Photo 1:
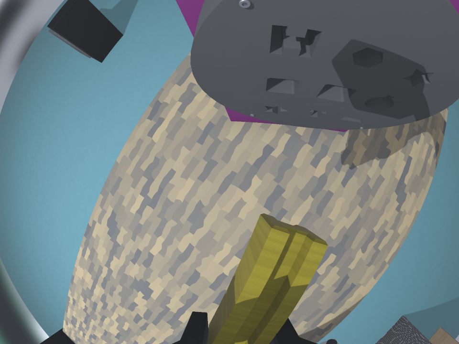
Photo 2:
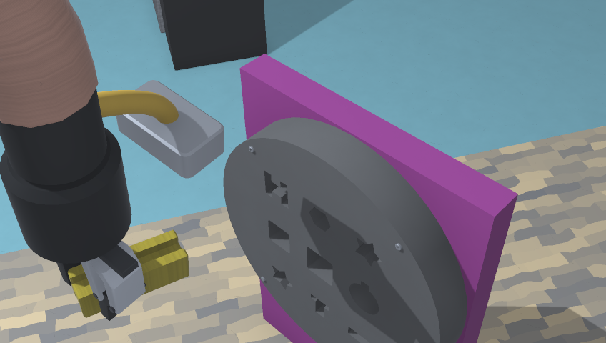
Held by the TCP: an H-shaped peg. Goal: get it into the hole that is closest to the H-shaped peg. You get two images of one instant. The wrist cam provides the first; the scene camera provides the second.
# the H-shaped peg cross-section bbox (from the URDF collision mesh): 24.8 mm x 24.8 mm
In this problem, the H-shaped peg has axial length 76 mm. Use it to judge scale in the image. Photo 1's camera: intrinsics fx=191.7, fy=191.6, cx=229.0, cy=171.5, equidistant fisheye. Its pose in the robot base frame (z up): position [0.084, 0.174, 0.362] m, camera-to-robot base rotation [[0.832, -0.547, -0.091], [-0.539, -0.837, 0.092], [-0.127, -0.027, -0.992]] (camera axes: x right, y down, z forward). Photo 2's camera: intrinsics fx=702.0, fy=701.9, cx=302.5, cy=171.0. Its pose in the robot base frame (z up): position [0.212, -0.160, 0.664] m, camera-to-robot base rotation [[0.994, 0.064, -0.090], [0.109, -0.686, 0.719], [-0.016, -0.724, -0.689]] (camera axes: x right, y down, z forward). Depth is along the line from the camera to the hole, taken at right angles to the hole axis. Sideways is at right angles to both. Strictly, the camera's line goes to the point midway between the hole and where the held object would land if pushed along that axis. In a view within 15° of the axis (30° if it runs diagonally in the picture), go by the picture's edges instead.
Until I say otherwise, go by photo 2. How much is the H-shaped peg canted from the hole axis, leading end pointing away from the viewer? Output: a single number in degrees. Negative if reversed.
-8
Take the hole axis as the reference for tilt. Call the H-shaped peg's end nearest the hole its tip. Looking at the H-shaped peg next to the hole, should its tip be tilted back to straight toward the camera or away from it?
Its tip should be tilted back away from the camera.
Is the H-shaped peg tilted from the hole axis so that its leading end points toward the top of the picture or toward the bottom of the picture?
Down
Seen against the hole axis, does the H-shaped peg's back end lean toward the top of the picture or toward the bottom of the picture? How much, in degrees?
Up, 14°
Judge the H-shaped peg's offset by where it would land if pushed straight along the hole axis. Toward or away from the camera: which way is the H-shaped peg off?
Toward the camera
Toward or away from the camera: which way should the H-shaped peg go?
Away from the camera
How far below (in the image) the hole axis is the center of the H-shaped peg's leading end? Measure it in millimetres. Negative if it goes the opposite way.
-3.1
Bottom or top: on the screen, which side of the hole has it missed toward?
top
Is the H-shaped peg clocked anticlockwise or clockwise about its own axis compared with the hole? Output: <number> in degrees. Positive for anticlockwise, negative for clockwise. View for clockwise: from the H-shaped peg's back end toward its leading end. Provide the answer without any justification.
-7
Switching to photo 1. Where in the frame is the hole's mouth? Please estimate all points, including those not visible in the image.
(293, 42)
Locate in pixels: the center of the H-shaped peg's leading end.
(292, 226)
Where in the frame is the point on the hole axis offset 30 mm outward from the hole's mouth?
(296, 89)
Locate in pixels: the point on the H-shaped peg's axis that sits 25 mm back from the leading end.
(269, 276)
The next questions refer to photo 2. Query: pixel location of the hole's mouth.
(276, 189)
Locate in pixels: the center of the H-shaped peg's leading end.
(182, 252)
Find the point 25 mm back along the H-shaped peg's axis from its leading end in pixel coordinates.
(148, 265)
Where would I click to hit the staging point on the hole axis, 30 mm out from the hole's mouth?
(248, 210)
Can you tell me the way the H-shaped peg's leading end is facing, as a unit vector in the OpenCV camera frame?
[0.87, -0.32, 0.38]
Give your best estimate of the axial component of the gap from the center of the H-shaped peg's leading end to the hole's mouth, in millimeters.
92.8 mm
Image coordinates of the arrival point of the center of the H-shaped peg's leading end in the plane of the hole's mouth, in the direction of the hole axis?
(276, 184)
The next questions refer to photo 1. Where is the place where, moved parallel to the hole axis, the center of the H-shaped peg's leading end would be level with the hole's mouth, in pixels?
(295, 36)
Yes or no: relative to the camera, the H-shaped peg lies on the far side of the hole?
No
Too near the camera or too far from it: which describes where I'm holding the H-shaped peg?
Too near the camera.
